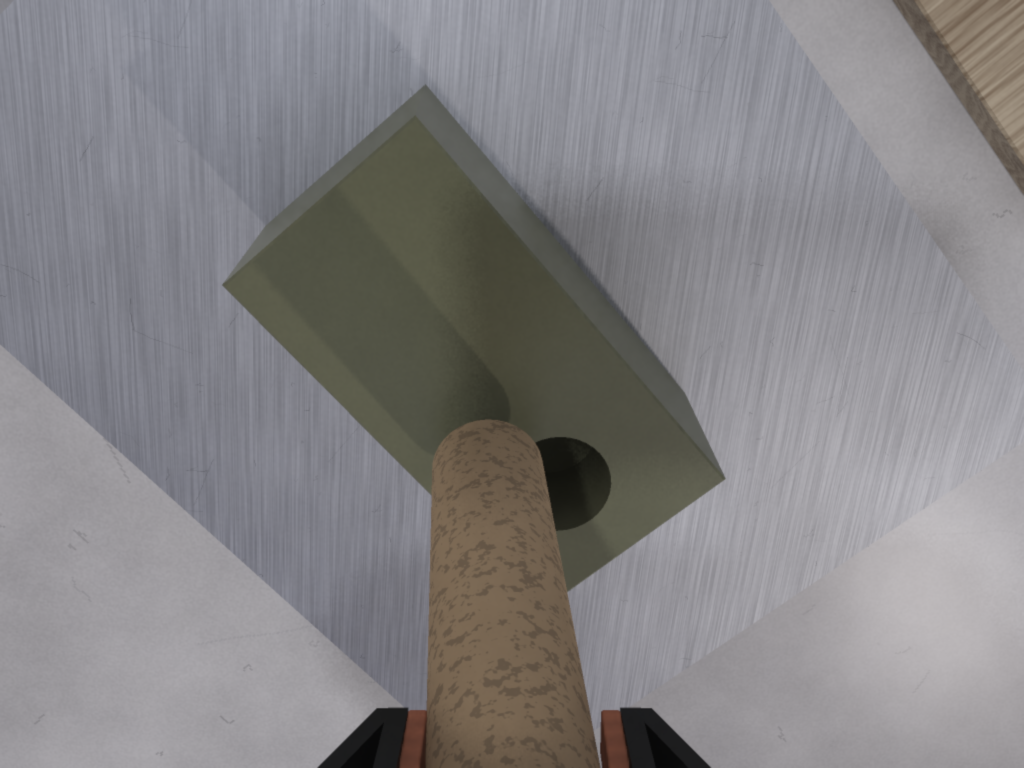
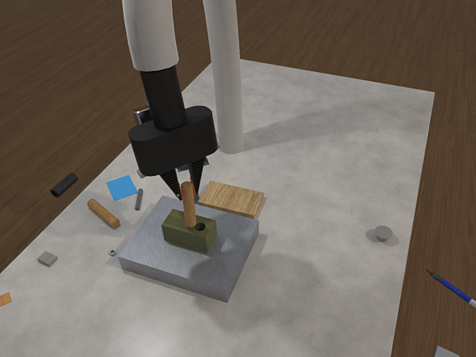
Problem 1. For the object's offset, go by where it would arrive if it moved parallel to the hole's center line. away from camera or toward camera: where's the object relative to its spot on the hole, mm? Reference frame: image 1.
toward camera, 8.2 mm
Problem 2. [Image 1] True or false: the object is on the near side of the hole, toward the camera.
True
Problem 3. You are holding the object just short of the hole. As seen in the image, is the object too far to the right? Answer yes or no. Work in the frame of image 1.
No
